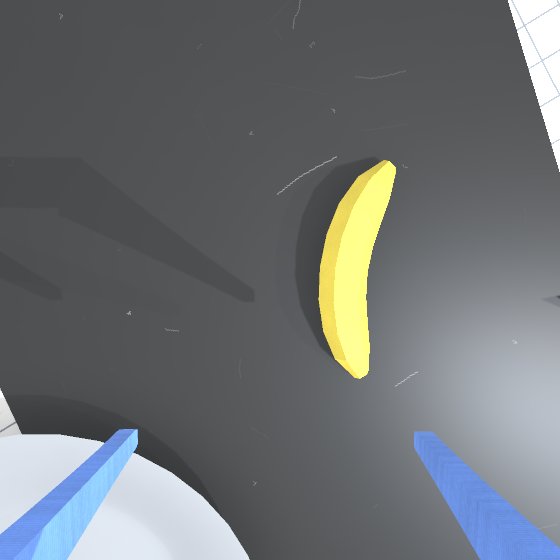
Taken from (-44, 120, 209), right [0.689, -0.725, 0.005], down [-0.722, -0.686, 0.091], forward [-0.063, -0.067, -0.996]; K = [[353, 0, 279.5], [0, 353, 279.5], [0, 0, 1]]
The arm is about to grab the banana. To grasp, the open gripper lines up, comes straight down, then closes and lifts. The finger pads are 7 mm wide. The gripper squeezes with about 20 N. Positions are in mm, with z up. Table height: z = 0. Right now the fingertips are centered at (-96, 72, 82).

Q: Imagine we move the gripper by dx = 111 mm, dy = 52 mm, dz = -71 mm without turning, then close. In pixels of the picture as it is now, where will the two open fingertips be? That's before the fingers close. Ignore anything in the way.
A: (252, 163) and (442, 165)

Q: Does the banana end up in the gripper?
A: No
